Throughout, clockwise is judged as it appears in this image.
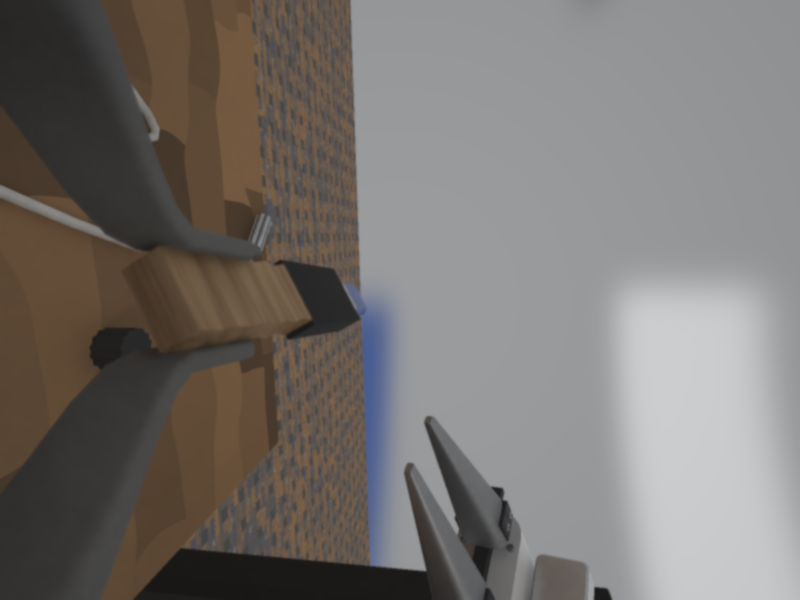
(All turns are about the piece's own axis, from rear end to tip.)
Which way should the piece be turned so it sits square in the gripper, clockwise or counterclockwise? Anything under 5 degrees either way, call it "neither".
clockwise

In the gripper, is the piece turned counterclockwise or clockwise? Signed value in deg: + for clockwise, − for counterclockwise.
-29
